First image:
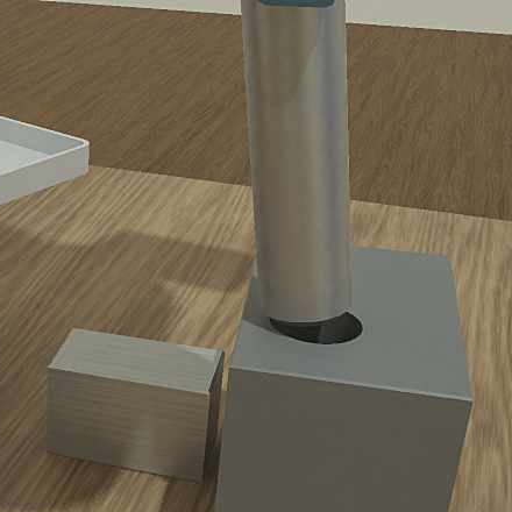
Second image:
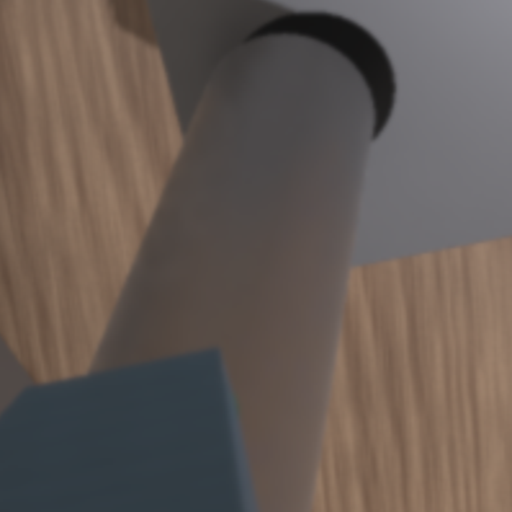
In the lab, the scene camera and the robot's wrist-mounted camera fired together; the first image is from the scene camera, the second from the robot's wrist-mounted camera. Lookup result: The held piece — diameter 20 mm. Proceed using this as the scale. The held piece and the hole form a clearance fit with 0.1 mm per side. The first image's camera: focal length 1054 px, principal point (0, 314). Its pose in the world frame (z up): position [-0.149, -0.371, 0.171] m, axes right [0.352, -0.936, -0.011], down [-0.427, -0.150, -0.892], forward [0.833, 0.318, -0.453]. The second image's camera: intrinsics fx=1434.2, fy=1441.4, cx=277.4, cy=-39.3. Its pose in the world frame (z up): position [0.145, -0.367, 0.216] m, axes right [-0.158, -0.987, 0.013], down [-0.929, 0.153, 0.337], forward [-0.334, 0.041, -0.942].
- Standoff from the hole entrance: 2.6 mm
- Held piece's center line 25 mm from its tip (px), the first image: (300, 206)
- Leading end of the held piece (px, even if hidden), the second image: (290, 105)
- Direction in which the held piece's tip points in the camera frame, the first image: [0.15, 0.90, 0.40]
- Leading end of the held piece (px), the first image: (305, 311)
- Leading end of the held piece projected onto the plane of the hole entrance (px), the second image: (289, 96)
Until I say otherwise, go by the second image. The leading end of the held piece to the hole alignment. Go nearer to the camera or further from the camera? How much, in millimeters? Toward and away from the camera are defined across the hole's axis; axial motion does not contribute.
Nearer, 0.5 mm
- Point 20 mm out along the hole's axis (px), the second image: (317, 170)
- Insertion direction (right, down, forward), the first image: [0.01, 0.89, 0.45]
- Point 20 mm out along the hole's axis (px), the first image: (327, 240)
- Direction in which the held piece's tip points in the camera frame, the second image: [0.14, -0.36, 0.92]
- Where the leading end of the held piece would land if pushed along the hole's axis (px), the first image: (303, 321)
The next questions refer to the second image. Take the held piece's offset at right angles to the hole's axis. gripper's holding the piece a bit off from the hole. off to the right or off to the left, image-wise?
to the left
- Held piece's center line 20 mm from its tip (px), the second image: (265, 192)
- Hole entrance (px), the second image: (310, 90)
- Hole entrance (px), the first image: (315, 322)
